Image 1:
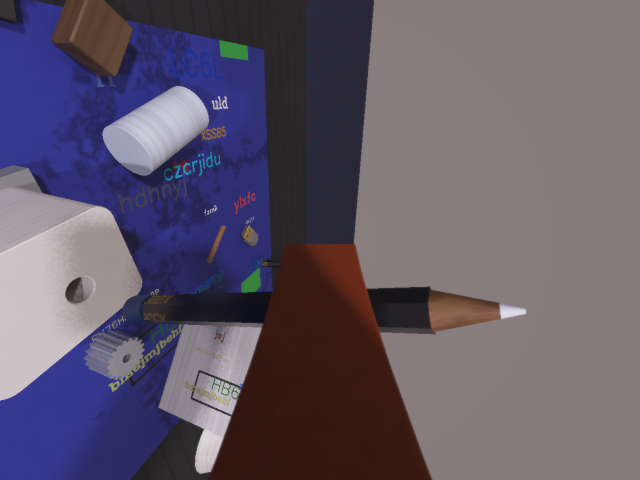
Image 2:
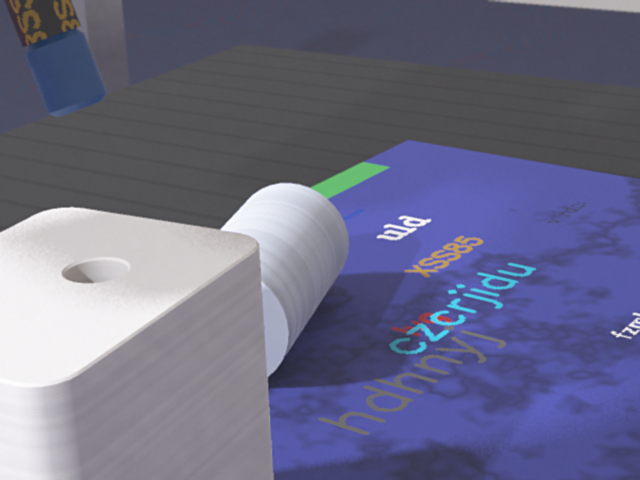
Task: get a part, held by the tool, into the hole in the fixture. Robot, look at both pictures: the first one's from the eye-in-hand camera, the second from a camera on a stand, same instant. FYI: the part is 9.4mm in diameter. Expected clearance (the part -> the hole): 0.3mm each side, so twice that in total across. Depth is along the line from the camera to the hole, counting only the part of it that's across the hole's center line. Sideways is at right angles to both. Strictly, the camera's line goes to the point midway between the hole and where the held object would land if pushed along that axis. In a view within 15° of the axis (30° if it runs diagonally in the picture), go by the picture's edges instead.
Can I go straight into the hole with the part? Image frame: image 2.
Not yet. Tilt the part's tail end 15° right and 13° to the near side, pivoting on its leading end. Then guide it straight in.

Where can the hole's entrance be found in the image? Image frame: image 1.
(81, 290)

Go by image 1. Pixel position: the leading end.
(134, 309)

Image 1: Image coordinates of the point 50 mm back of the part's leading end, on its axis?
(243, 309)

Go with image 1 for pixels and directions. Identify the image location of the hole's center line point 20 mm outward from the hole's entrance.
(120, 304)

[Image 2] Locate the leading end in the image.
(80, 108)

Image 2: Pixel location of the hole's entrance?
(96, 269)

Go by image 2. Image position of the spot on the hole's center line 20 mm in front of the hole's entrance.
(82, 149)

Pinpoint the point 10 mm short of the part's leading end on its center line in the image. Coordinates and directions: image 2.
(55, 45)

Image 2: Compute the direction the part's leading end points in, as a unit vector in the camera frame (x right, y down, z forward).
[0.34, 0.92, 0.18]

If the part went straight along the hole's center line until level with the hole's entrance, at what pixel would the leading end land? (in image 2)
(97, 269)

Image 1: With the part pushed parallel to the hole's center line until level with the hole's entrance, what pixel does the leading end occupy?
(81, 290)

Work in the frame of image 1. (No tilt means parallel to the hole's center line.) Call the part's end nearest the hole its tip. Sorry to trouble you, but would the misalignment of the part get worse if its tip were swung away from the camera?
Yes

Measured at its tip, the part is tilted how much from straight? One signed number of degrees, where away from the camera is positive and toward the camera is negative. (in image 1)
+17°
